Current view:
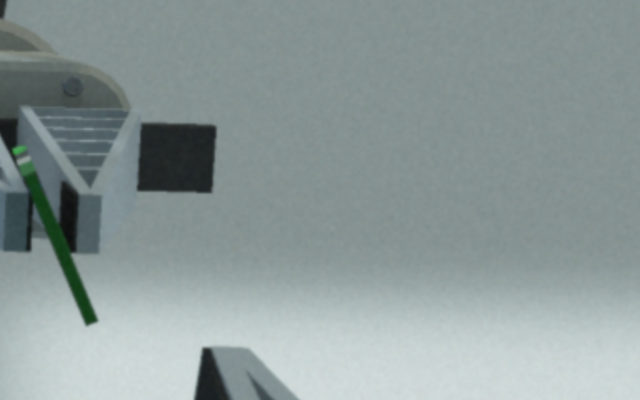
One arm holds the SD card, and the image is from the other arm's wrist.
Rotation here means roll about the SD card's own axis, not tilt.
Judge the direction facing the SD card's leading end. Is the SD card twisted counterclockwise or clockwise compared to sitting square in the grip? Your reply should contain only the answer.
Counterclockwise
